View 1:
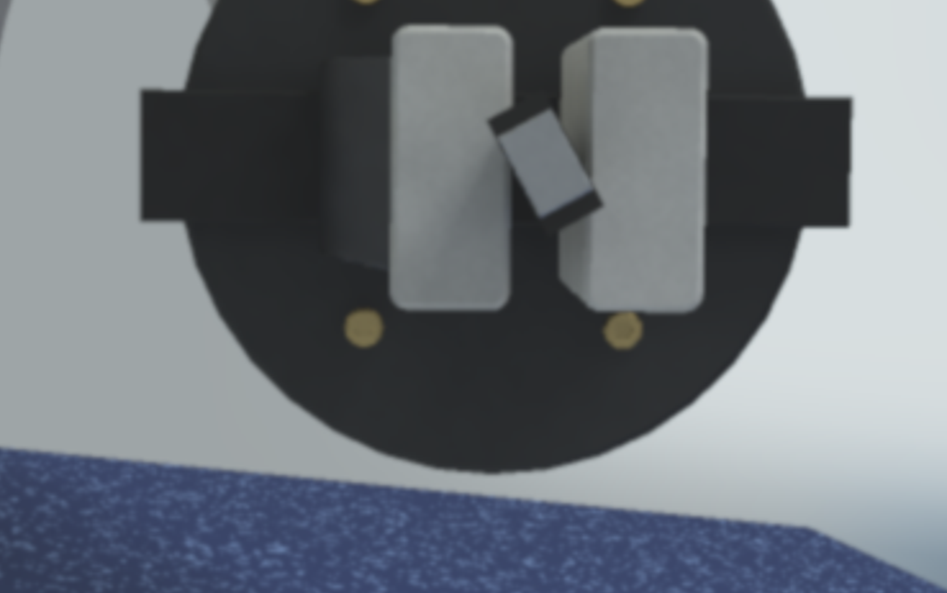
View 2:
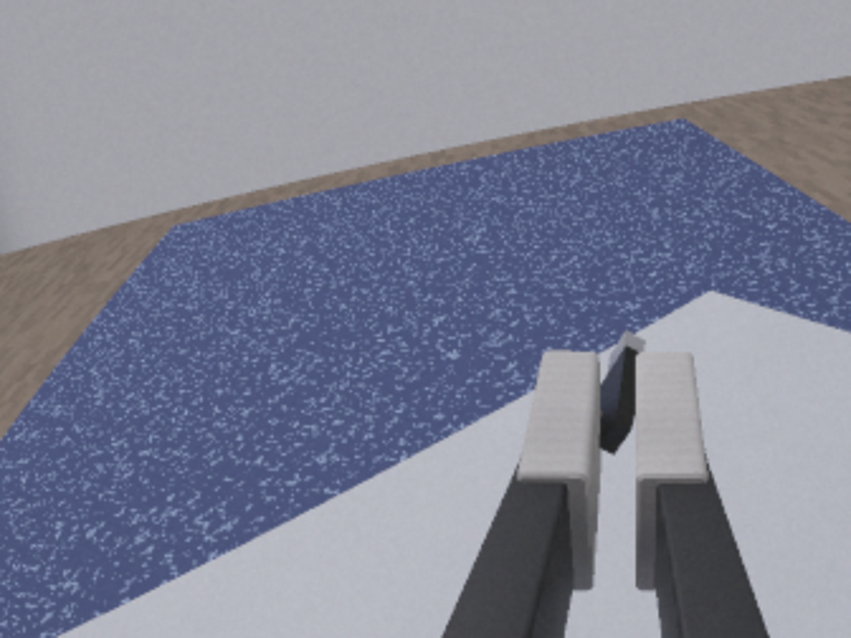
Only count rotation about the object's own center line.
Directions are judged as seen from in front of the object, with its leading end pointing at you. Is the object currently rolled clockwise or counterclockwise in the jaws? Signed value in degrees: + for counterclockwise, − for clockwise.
28.9
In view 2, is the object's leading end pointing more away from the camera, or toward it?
Away
